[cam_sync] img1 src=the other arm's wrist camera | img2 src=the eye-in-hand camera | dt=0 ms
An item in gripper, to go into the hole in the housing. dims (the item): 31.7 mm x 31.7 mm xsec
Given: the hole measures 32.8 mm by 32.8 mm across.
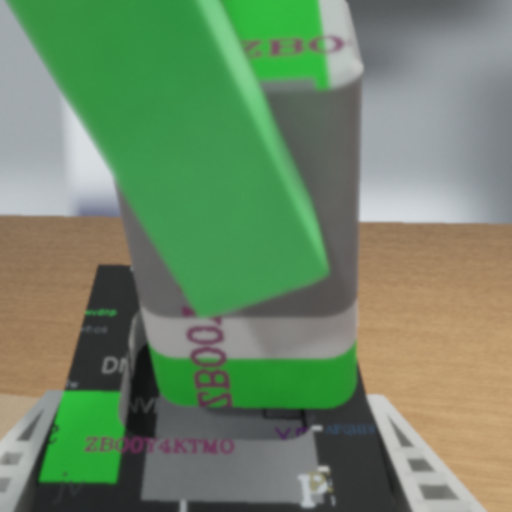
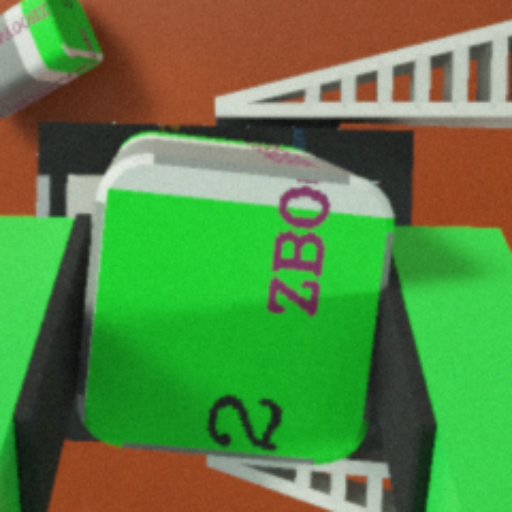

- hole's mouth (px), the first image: (216, 361)
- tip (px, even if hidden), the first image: (257, 332)
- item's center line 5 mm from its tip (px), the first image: (255, 312)
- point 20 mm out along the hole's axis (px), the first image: (217, 273)
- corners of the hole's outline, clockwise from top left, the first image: (136, 300), (298, 302), (320, 441), (112, 438)
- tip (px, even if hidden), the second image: (210, 241)
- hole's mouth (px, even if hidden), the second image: (208, 283)
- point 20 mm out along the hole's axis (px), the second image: (205, 293)
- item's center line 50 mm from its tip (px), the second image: (232, 304)
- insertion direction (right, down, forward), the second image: [0.01, -0.01, 1.00]
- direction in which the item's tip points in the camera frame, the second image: [-0.06, -0.12, 0.99]
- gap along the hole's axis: 7.3 mm
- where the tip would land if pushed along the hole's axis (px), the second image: (211, 239)
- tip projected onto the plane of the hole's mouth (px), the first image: (256, 363)
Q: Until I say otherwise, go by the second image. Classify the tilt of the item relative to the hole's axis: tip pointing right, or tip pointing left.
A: left
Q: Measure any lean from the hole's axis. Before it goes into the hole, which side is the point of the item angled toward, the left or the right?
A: It's angled toward the left.
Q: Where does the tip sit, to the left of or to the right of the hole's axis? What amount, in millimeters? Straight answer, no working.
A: right, 0.5 mm
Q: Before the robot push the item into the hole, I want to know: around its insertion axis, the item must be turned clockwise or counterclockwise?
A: Counterclockwise
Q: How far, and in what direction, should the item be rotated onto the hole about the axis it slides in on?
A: 5 degrees counterclockwise
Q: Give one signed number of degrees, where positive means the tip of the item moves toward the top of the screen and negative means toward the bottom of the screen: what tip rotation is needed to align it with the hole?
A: -6
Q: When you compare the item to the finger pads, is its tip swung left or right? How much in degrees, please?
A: left, 4°
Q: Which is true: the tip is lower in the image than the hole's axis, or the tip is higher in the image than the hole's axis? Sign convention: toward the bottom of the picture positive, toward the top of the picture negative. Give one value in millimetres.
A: -7.1
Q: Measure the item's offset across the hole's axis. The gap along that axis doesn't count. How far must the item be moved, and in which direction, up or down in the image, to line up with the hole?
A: 7.1 mm down
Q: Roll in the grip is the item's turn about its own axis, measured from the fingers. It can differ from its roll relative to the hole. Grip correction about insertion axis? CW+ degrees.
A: -5°
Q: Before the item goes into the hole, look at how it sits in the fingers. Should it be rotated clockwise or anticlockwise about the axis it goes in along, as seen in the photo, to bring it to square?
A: It should be rotated anticlockwise.
